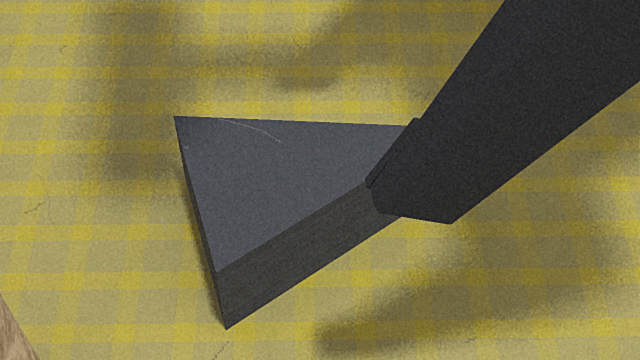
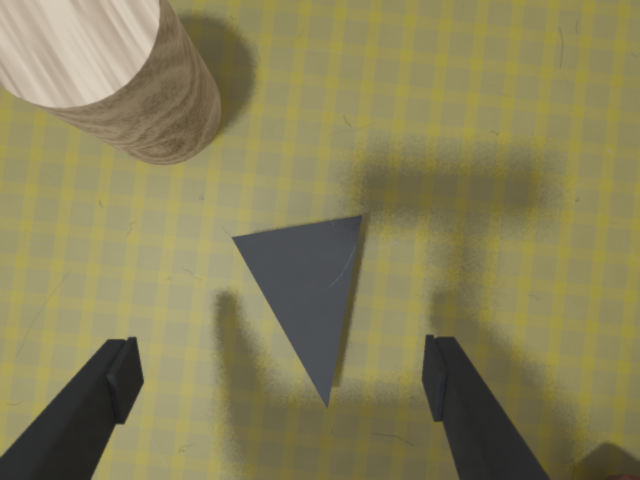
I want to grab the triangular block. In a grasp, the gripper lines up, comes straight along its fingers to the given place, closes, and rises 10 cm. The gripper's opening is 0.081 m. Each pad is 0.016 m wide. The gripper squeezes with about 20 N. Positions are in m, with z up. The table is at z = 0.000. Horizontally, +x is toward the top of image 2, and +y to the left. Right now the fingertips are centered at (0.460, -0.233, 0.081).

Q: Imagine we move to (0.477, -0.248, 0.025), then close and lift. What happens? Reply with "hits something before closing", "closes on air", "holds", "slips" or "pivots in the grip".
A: holds

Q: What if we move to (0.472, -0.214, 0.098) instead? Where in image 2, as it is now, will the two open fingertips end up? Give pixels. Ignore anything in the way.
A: (41, 326) and (360, 323)

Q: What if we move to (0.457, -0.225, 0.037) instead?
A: (157, 344) and (375, 343)

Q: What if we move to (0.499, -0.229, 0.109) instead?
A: (84, 219) and (428, 217)

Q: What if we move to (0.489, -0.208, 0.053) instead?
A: (96, 259) and (332, 258)

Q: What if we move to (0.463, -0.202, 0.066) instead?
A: (59, 340) and (315, 338)

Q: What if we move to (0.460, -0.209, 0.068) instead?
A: (75, 350) and (335, 348)

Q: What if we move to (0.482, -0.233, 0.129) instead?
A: (58, 296) and (472, 293)

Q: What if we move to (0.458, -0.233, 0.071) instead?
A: (152, 359) and (416, 357)
